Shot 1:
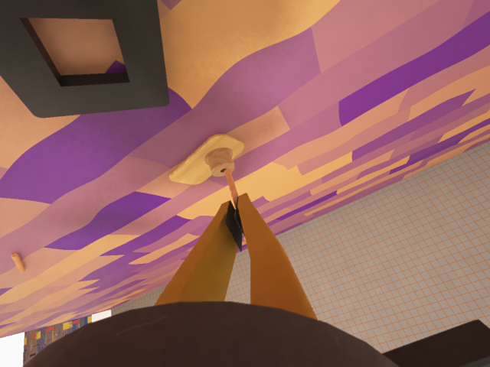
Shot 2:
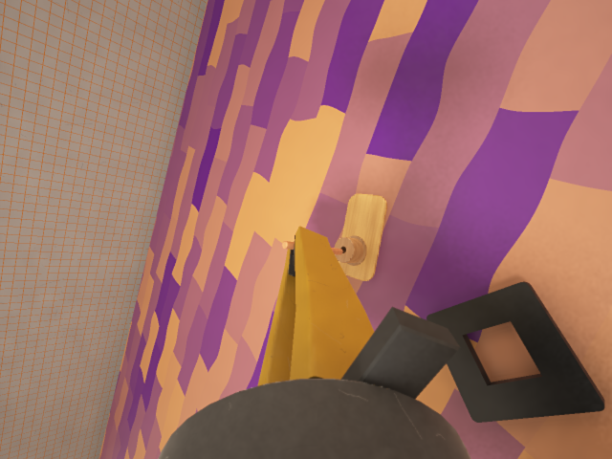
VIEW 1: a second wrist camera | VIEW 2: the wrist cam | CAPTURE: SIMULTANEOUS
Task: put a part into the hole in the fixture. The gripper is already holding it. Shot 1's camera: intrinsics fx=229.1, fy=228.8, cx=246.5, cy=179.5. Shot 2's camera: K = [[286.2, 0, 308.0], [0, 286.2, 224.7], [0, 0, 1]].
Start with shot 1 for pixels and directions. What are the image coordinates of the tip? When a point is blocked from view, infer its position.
[227, 169]
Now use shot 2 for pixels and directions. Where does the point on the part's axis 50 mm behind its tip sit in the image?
[290, 245]
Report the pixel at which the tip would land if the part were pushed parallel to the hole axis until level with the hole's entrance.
[340, 251]
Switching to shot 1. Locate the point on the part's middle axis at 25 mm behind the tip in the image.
[236, 199]
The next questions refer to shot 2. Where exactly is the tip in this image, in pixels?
[340, 251]
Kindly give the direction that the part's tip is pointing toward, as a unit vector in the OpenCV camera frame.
[0.70, 0.15, 0.70]
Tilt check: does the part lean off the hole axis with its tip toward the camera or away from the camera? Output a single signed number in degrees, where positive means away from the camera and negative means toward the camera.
1.3
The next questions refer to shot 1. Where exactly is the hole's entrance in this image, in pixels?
[223, 170]
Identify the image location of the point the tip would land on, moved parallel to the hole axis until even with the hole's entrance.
[227, 169]
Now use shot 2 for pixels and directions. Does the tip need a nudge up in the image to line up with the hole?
Yes
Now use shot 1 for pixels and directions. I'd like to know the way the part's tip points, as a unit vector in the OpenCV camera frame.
[-0.29, -0.87, 0.40]
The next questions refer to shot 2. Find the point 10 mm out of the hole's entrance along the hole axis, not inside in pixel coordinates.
[334, 249]
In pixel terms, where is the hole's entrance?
[343, 249]
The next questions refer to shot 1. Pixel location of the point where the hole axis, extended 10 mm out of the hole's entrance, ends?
[227, 181]
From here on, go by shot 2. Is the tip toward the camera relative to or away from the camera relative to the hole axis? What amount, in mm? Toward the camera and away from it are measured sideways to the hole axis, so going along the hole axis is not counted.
Away, 2.2 mm
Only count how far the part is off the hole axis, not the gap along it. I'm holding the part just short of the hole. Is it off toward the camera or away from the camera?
It's off away from the camera.
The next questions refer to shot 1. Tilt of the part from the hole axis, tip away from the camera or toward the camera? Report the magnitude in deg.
Toward, 0.7 degrees
